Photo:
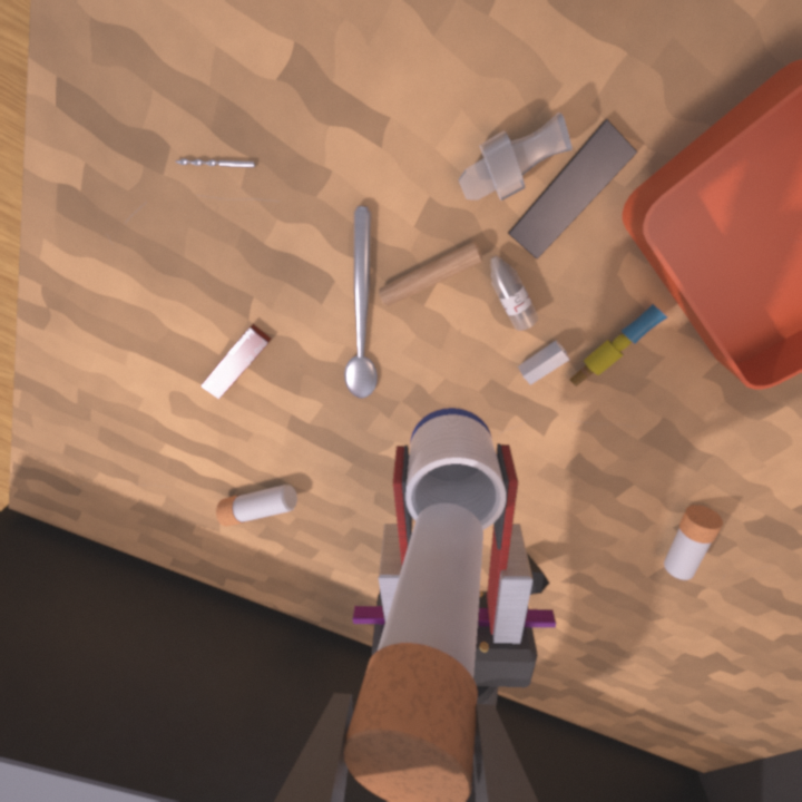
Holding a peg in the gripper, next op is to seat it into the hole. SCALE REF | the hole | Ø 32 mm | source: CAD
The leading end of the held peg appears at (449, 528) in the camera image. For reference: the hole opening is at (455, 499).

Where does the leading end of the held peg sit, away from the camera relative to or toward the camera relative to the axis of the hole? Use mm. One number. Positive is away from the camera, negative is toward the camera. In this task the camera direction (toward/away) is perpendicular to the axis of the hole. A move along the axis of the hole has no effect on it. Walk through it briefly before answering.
Tip at (449, 528), hole at (455, 499)
Gap along the axis ≈ 2.7 mm
Pushed straight in, it lands at (449, 523)
Its miss has a component of 23.8 px away from the camera
Scale that way ≈ 1.96 px/mm
Offset = 23.8 / 1.96 = 12.1 mm
Answer: 12.1

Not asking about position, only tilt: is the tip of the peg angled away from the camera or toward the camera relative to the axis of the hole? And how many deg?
away, 3 degrees

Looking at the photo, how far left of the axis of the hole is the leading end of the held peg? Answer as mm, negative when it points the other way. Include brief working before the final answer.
Tip at (449, 528), hole at (455, 499)
Gap along the axis ≈ 2.7 mm
Pushed straight in, it lands at (449, 523)
Its miss has a component of 8.0 px left
Scale that way ≈ 2.53 px/mm
Offset = 8.0 / 2.53 = 3.2 mm
Answer: 3.2

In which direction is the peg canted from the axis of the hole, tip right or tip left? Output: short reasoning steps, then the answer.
Tip at (449, 528)
50 mm back along its center line: (428, 643)
If it were straight, that would be at (456, 651)
The difference has a component of 27.1 px left
At about 3.45 px/mm, that's 27.1 / 3.45 = 7.9 mm
Its rear end leans asin(7.9 / 50) = 9° that way, so its tip points right
Answer: right
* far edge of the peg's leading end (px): (450, 550)
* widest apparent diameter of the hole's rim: 82 px
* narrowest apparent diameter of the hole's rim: 64 px
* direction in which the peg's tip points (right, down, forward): [0.23, -0.40, 0.89]
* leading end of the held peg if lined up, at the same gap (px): (455, 503)
